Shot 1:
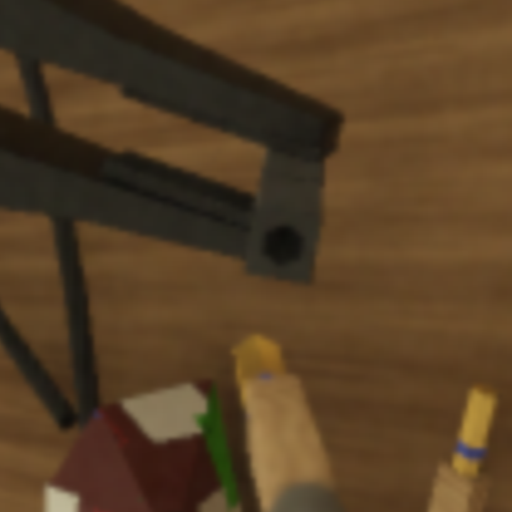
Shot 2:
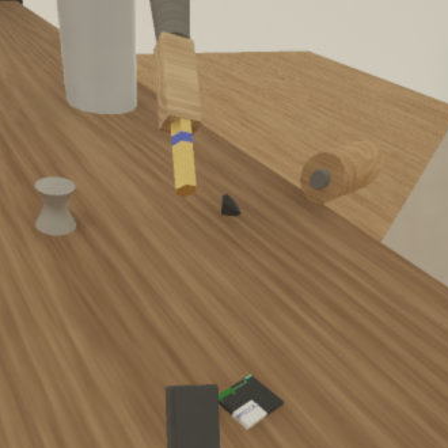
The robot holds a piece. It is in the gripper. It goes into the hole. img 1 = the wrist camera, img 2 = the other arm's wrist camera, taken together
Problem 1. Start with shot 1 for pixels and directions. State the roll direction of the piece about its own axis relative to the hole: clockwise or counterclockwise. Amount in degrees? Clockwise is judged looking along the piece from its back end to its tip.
Hard to tell from this view: probably between 3.0 degrees counterclockwise and 33.0 degrees counterclockwise. I'd look again from closer, or from another side.
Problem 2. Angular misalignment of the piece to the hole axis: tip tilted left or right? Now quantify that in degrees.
Left, 9.1 degrees
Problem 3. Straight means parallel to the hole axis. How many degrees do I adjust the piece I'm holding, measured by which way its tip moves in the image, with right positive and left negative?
9.1°
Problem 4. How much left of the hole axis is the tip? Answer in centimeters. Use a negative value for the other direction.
0.14
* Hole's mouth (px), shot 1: (282, 245)
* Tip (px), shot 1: (256, 356)
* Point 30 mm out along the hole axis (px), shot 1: (274, 320)
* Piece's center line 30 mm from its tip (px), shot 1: (294, 488)
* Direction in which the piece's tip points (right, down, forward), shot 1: [-0.01, -0.24, 0.97]
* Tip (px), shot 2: (186, 190)
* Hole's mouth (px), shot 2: (190, 384)
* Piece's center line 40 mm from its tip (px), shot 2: (172, 35)
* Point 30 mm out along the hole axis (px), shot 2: (186, 249)
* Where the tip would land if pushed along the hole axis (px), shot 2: (192, 384)
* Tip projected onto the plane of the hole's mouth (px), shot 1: (272, 243)
